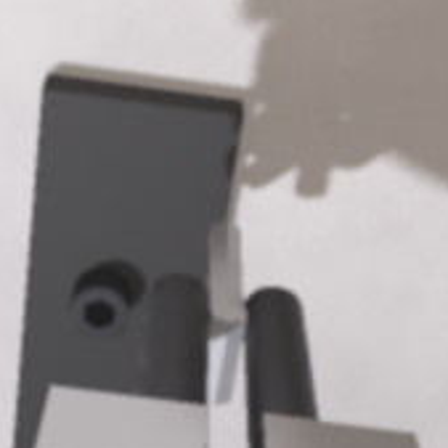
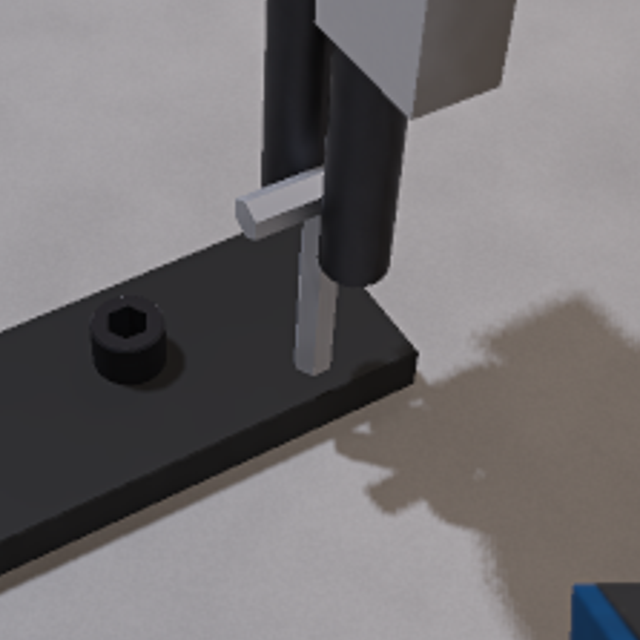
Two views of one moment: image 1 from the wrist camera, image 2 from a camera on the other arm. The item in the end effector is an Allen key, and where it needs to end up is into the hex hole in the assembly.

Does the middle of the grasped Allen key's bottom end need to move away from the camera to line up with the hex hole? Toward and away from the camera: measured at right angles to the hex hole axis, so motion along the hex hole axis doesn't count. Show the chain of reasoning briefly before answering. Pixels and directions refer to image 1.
Image 1: tip at [224, 233], hex hole at [99, 314]
Image 2: tip at [312, 362], hex hole at [127, 322]
Let g be the gap along the axis, d the offset away from image 1's camera, and s the offset to the right in image 1
s ≈ 23.1 mm
In image 1 it looks -18.1 mm out along the axis: 0.52 g + 0.85 d - 0.09 s = -18.1
In image 2 it looks -8.3 mm out along the axis: 0.66 g - 0.36 d - 0.66 s = -8.3
Solving: g = 0.2 mm, d = -19.0 mm
Answer: Yes

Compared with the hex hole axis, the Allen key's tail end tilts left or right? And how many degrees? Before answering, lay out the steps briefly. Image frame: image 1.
Tip at [224, 233]
30 mm back along its center line: [225, 312]
If it were straight, that would be at [230, 316]
The difference has a component of 4.8 px left
At about 6.18 px/mm, that's 4.8 / 6.18 = 0.8 mm
Its tail end leans asin(0.8 / 30) = 2° that way, so its tip points right
Answer: Left, 2°

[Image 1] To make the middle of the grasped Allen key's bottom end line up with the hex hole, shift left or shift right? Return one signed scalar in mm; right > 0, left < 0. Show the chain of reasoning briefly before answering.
Tip at [224, 233], hex hole at [99, 314]
Gap along the axis ≈ 0.2 mm
Pushed straight in, it lands at [224, 232]
Its miss has a component of 121.4 px right
Scale that way ≈ 5.26 px/mm
Offset = 121.4 / 5.26 = 23.1 mm
Answer: -23.1

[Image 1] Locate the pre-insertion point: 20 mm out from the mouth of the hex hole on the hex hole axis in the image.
[90, 372]

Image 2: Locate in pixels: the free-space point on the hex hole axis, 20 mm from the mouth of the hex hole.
[119, 232]

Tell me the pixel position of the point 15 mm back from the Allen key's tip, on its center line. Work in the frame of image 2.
[317, 294]

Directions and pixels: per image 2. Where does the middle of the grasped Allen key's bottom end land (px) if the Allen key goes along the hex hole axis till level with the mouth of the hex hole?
[312, 363]

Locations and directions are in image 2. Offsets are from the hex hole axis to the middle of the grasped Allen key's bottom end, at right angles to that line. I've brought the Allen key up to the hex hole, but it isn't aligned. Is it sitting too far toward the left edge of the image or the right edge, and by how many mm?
The right edge, 28.6 mm
